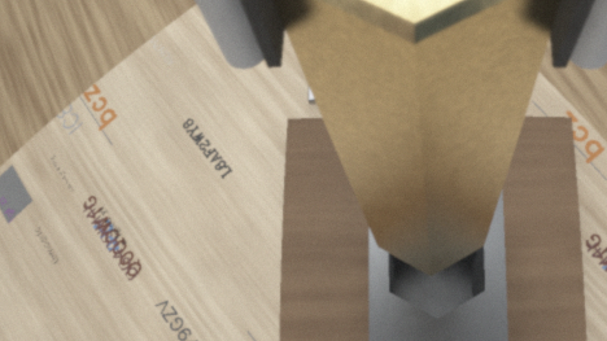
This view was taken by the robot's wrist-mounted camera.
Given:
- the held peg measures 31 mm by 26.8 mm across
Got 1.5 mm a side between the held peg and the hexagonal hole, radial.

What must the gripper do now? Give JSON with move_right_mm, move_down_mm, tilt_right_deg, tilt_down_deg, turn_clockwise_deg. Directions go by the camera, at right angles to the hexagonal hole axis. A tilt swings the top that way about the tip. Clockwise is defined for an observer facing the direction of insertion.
{"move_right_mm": 2.6, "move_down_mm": 3.9, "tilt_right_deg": 2, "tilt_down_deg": -2, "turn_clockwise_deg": -1}
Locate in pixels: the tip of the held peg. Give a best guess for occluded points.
(430, 217)
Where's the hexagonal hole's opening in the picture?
(436, 263)
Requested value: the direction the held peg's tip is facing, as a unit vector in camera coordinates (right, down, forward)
[0.00, 0.17, 0.99]
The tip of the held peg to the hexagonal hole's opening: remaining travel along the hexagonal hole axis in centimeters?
Can't tell exactly when looking along the axis: about 2.8 to 5 cm. A side view would help.
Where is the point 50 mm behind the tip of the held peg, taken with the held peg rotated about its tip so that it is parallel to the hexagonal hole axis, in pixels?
(436, 145)
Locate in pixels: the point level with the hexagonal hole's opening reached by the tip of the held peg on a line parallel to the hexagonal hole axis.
(428, 251)
